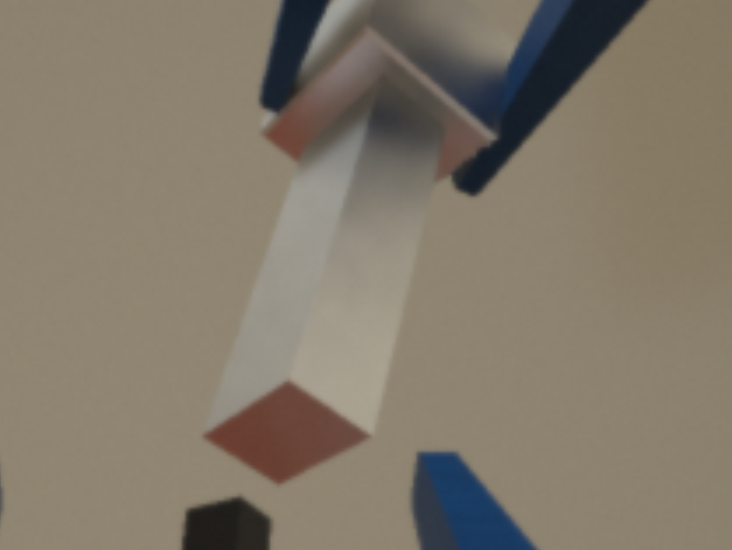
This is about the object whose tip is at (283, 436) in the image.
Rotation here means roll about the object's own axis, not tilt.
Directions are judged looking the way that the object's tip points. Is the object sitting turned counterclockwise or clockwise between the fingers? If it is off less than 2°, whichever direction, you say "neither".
counterclockwise

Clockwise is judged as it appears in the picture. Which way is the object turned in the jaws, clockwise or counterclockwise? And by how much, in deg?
clockwise, 15°

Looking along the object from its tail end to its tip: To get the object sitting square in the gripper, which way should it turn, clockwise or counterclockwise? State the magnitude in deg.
clockwise, 15°
